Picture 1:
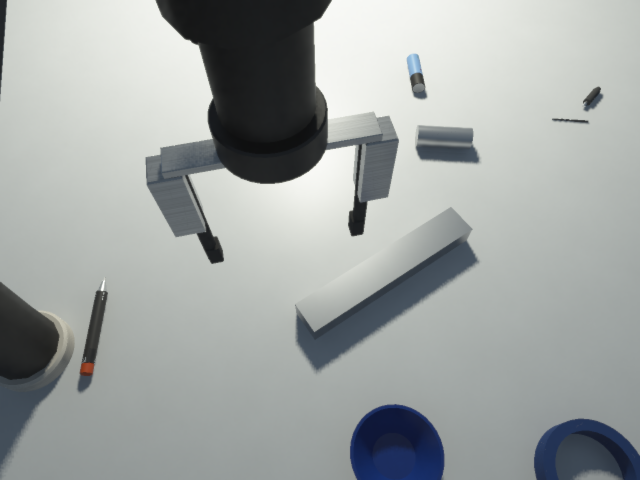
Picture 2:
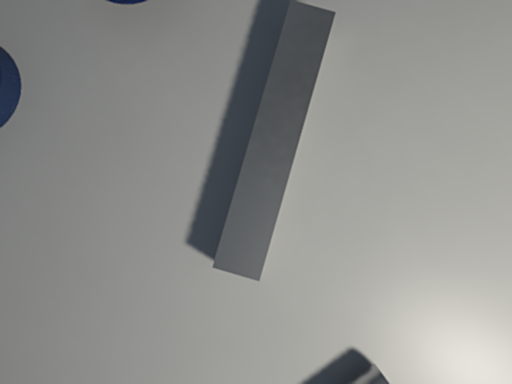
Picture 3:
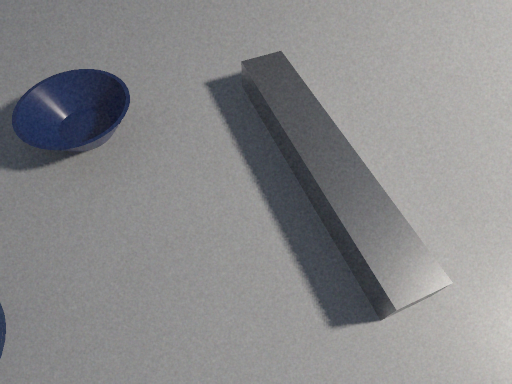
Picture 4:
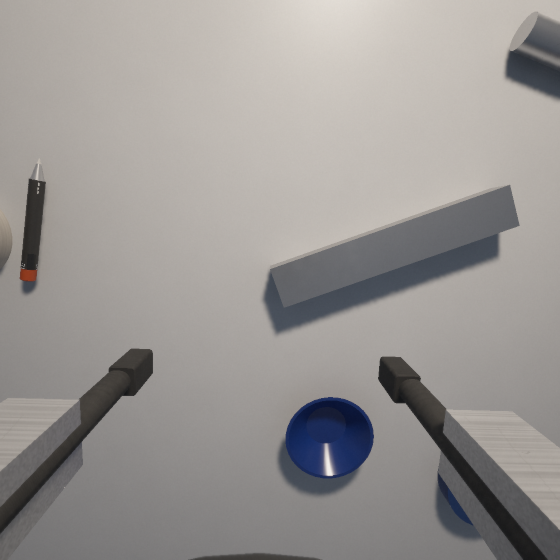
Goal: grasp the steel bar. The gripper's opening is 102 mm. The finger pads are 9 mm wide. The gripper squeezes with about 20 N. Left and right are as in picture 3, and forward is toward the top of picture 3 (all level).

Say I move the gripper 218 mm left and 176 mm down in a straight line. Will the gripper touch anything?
No
